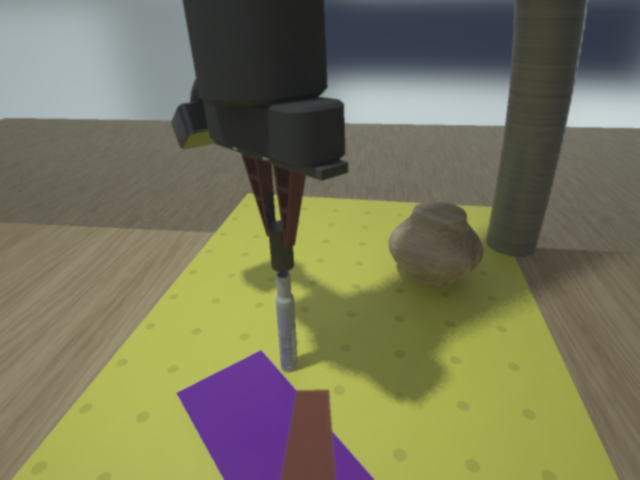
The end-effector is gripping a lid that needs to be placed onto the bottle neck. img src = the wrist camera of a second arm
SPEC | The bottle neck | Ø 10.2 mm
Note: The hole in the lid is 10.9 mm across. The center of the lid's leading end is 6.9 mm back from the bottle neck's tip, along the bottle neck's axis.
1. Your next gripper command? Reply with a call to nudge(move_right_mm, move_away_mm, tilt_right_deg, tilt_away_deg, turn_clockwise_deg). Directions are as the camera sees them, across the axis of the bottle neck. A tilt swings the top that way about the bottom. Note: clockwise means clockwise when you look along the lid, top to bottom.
nudge(-0.2, -0.1, 0, 0, 0)
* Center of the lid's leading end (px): (282, 265)
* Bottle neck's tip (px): (283, 274)
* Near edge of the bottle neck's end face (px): (283, 278)
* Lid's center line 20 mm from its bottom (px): (281, 240)
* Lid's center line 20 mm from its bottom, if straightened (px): (281, 240)
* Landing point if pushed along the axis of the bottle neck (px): (283, 274)
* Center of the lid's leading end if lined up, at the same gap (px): (282, 265)
